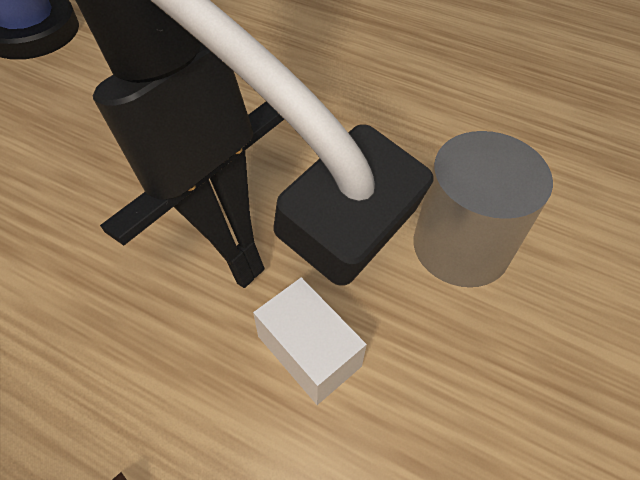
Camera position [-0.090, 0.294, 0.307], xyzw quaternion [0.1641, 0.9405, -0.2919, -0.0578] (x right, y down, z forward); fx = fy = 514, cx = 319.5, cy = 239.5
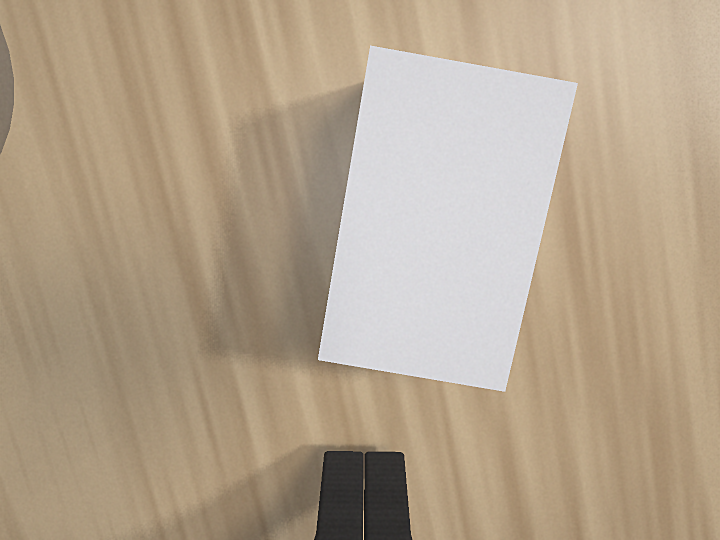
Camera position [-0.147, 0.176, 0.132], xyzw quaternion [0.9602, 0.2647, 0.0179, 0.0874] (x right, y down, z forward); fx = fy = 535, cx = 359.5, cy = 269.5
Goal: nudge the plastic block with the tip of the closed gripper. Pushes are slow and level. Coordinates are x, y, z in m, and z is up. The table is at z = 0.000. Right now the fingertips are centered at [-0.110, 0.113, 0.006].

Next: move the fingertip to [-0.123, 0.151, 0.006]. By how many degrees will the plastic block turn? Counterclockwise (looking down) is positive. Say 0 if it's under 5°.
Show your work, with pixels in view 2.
The push goes from [364, 462] to [401, 315].
In view 2, it goes mostly up.
The center of mass is at [430, 220]. Projected to the push's height, it's at [424, 216].
The push's line passes through the center of mass.
Pushing up, through the center of mass, slides it with almost no turn.
Answer: 0
